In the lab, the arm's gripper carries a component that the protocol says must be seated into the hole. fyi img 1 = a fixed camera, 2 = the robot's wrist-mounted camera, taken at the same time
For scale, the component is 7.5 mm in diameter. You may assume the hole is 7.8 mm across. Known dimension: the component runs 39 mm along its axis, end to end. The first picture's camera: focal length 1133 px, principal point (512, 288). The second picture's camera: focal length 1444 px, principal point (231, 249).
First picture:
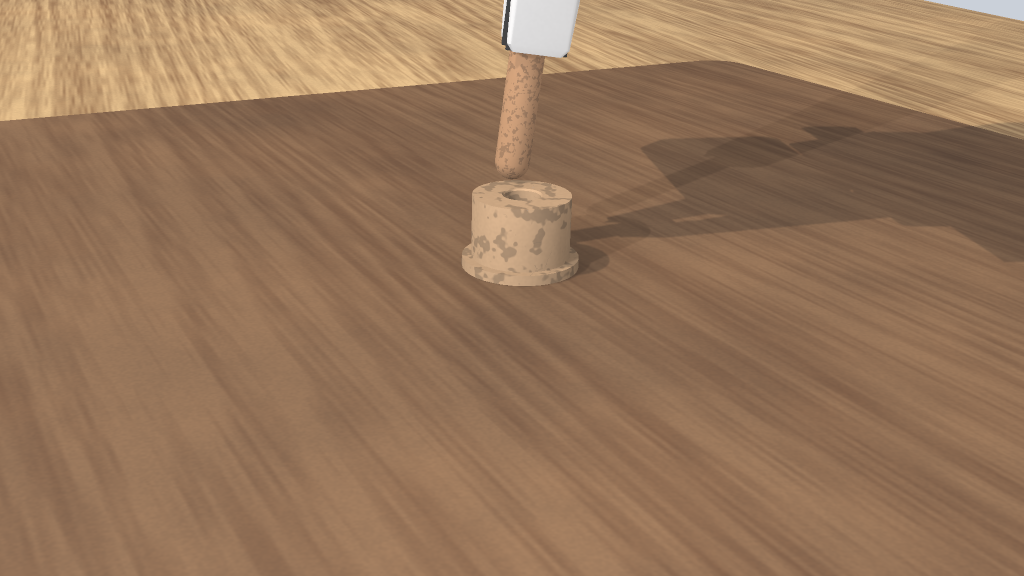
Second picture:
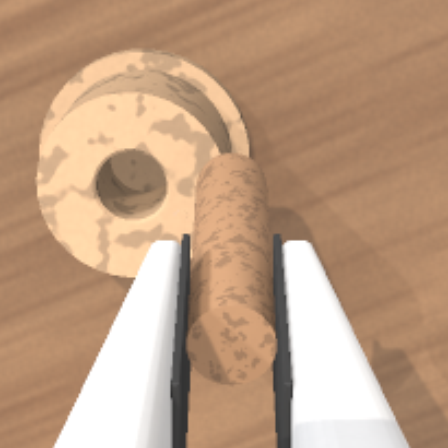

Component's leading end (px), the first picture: (510, 178)
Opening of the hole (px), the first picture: (522, 194)
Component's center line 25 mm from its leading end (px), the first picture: (526, 63)
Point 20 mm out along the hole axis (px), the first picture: (525, 99)
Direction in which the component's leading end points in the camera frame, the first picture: [-0.14, 0.94, 0.32]
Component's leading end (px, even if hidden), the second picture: (231, 175)
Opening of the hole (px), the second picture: (131, 186)
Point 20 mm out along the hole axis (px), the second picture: (108, 241)
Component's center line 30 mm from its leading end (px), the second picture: (231, 297)
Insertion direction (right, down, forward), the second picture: [0.05, -0.30, 0.95]
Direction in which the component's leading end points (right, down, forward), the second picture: [0.00, -0.41, 0.91]
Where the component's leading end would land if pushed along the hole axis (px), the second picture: (231, 175)
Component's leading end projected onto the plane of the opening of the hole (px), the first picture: (509, 179)

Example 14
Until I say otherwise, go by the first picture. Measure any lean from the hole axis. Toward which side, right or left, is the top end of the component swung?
right

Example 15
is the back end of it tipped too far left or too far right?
right

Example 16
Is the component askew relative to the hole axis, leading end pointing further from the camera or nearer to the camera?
Nearer

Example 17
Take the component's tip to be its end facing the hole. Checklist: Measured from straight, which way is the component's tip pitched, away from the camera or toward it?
The tip is pitched 3° toward the camera.

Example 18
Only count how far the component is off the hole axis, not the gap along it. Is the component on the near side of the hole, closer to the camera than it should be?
No

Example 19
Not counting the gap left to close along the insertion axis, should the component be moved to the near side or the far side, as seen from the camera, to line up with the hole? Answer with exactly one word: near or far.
near
